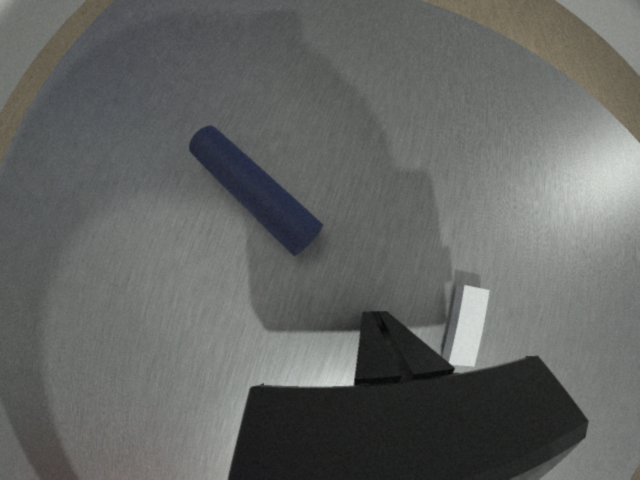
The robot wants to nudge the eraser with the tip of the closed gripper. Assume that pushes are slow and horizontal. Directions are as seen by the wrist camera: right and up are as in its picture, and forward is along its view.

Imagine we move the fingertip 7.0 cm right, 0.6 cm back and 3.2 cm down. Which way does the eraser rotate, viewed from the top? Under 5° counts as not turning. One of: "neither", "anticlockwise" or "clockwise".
anticlockwise
